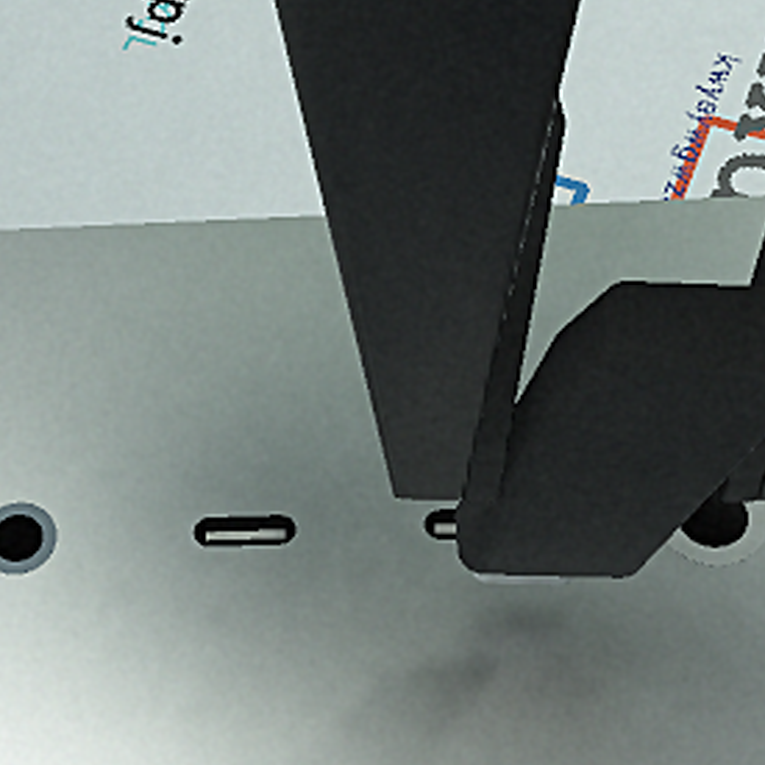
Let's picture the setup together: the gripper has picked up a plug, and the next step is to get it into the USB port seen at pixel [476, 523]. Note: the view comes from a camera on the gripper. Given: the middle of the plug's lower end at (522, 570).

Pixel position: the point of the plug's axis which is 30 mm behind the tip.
(648, 403)
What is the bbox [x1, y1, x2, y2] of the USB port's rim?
[424, 507, 528, 539]
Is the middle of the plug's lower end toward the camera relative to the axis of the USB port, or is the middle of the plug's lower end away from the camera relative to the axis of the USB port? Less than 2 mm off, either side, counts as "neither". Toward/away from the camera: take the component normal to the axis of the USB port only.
toward
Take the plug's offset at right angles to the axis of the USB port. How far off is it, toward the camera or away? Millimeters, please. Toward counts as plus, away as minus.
+6 mm
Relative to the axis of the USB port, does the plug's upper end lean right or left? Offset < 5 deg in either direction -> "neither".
right
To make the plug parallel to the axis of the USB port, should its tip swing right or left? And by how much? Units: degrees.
right, 9 deg
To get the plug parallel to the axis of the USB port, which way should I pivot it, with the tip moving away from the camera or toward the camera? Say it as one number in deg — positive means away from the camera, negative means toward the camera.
-2
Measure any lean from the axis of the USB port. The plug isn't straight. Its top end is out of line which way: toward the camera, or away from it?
toward
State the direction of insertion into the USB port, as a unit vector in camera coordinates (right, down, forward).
[0.07, 0.43, 0.90]
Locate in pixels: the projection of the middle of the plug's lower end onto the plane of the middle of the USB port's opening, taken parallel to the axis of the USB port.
(517, 594)
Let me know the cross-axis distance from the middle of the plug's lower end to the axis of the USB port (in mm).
7 mm
